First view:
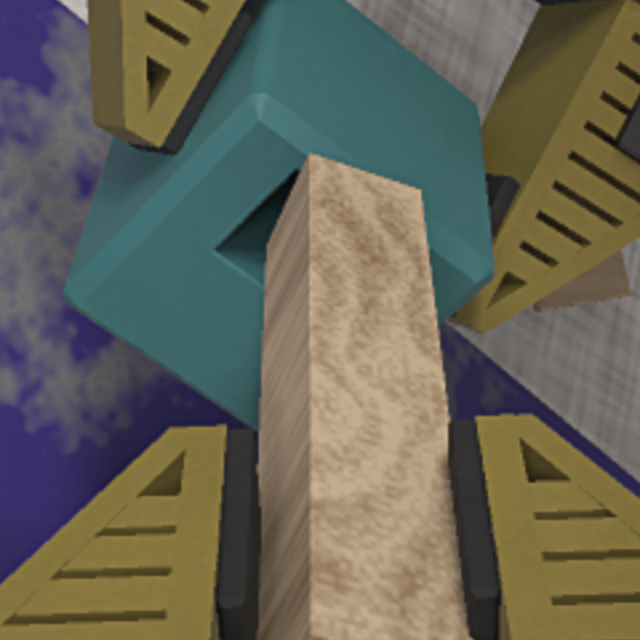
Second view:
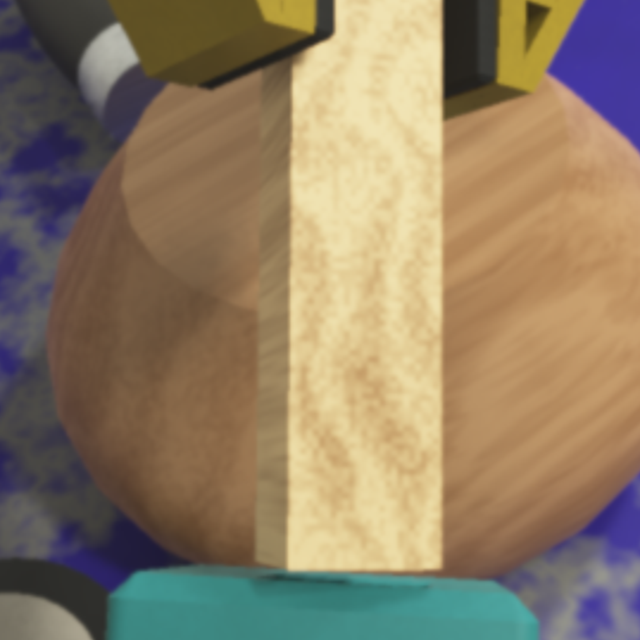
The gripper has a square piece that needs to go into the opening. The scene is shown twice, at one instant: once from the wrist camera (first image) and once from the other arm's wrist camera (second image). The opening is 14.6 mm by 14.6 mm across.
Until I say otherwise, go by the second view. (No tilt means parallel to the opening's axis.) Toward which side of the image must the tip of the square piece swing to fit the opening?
Left
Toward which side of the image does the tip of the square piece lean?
Right
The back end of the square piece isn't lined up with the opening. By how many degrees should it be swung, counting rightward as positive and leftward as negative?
+2°
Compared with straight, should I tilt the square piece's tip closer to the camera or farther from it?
Closer to the camera.
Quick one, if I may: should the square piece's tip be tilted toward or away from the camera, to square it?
Toward
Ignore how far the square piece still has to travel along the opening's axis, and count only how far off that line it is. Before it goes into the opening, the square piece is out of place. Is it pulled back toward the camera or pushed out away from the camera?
Pulled back
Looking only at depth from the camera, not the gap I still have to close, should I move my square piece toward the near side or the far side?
Toward the far side.
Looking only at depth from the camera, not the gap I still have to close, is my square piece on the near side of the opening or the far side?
It's on the near side.
